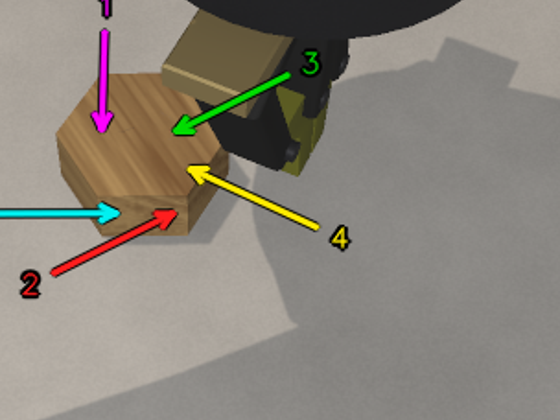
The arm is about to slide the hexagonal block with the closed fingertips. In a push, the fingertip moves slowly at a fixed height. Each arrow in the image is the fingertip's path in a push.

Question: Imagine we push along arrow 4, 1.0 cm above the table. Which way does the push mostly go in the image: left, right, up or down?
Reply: left

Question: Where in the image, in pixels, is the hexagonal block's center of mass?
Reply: [144, 153]

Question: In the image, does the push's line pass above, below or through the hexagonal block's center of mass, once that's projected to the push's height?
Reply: Through it

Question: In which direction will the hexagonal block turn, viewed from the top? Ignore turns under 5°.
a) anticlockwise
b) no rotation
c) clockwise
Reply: b
